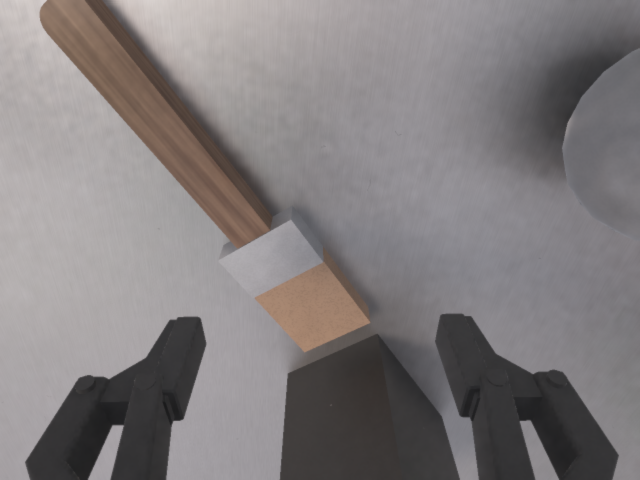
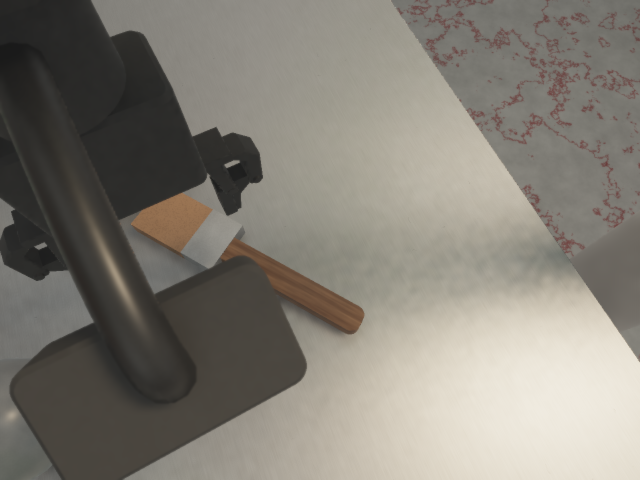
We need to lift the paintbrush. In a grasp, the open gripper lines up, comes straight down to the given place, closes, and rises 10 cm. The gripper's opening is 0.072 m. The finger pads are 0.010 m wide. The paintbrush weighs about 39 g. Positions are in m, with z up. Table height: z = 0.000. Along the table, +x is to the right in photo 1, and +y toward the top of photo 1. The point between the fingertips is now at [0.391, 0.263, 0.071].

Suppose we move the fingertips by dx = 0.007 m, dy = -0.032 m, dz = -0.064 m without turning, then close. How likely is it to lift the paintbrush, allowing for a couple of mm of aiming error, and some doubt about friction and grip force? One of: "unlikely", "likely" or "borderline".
unlikely

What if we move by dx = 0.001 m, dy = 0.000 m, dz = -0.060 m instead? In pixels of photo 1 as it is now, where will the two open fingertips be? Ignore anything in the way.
[239, 231] and [405, 229]

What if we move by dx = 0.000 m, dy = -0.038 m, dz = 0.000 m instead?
[220, 406] and [421, 404]
